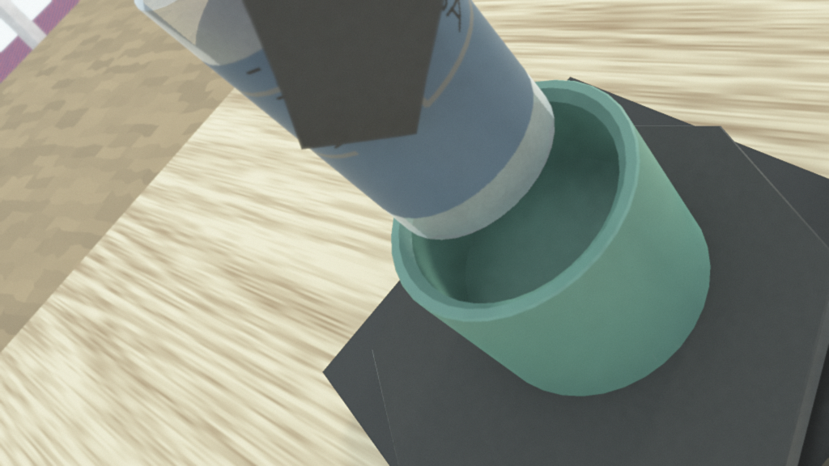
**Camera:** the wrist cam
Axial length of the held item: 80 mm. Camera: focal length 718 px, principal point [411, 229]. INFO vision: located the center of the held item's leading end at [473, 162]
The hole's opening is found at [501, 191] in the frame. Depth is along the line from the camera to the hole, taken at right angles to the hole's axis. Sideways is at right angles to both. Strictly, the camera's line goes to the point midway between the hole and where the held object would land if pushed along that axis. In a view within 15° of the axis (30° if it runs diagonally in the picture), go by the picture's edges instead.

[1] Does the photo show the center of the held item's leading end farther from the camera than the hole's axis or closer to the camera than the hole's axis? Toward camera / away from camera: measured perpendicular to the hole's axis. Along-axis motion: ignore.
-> Farther
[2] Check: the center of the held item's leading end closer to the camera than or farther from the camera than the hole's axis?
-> Farther
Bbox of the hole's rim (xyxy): [406, 95, 614, 298]
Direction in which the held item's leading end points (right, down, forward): [0.59, 0.48, 0.65]
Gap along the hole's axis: 6 mm
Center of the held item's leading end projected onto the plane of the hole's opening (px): [487, 176]
